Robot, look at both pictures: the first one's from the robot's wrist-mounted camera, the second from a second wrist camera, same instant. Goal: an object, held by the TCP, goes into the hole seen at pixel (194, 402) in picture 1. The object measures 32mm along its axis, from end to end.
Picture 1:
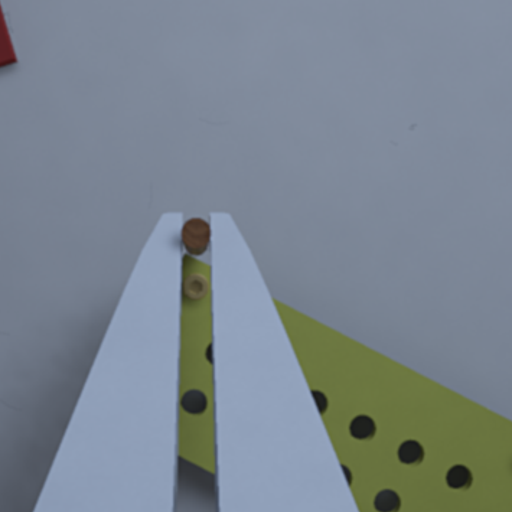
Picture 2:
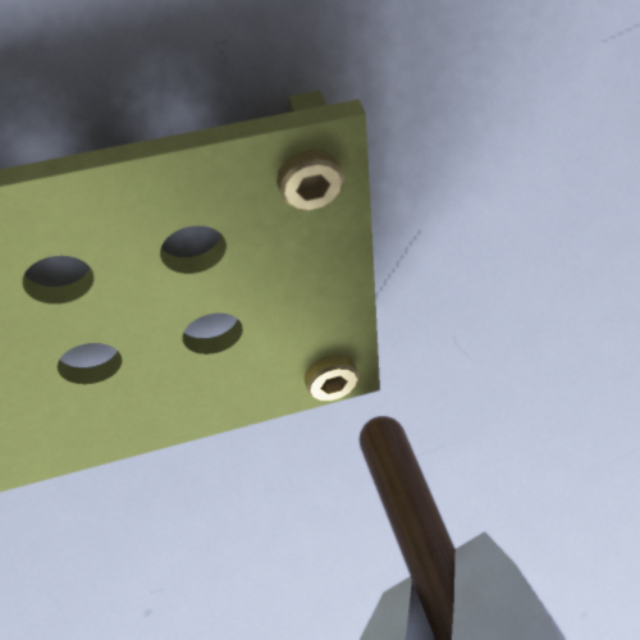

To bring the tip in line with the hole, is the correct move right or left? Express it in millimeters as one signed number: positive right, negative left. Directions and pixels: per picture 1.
-0.4
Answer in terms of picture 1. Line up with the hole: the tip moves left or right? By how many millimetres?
Left, 0.4 mm
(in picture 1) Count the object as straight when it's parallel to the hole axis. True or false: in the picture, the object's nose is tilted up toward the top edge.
False
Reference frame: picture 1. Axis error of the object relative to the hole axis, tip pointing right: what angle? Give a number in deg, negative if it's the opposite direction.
1.2
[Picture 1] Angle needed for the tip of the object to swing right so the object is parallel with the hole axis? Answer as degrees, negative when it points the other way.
-1.2
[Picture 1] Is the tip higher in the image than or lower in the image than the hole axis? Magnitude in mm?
Higher, 34.3 mm
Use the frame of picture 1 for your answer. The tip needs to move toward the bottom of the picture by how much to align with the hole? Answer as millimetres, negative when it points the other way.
34.3
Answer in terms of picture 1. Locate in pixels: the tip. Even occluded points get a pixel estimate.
(196, 244)
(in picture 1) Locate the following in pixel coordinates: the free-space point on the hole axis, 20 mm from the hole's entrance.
(195, 425)
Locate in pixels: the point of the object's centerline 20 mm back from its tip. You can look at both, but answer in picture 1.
(196, 237)
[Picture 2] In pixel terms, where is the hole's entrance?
(193, 250)
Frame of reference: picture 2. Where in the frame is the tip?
(375, 421)
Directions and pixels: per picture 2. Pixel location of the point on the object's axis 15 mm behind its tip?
(421, 535)
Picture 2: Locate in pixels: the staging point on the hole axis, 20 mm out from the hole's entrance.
(236, 425)
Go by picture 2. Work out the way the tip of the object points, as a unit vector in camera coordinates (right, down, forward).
[-0.37, -0.70, 0.61]
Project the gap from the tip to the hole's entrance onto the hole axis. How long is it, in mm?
2.0 mm
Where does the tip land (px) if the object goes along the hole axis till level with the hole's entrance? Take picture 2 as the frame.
(370, 407)
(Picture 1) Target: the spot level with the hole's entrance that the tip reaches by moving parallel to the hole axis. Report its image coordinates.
(195, 244)
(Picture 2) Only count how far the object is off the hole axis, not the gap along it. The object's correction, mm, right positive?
-12.1 mm
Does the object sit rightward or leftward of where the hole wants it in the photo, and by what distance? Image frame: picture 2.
Rightward, 12.1 mm
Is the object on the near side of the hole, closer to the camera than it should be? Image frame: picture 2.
No
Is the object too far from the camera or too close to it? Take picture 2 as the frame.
Too far from the camera, by 32.1 mm.
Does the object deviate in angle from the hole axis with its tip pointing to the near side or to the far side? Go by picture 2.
Near side
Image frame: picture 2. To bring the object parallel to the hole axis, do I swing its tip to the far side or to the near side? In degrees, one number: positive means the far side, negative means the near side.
2.5
